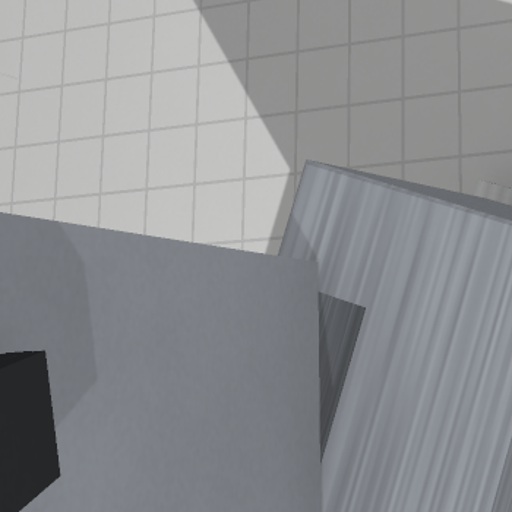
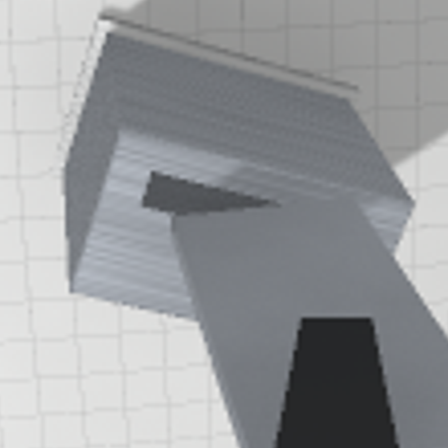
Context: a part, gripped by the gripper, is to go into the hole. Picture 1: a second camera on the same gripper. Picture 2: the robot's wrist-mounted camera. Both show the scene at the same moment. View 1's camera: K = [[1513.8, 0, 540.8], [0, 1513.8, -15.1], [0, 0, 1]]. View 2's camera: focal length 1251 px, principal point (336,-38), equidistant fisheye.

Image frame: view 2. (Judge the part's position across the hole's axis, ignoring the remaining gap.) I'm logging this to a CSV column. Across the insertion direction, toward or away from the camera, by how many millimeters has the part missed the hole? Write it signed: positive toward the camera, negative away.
-2.5
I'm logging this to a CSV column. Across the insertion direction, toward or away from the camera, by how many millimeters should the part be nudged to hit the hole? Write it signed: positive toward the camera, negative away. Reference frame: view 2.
2.5
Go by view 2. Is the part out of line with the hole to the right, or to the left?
right
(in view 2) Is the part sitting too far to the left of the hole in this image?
No
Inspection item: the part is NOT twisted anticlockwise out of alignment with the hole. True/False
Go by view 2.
False
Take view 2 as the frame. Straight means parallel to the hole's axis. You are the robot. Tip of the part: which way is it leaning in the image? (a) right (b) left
b
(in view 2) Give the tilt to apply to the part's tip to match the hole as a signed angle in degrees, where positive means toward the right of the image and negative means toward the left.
+2°
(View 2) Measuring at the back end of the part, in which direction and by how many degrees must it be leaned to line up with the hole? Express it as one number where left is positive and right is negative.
+2°
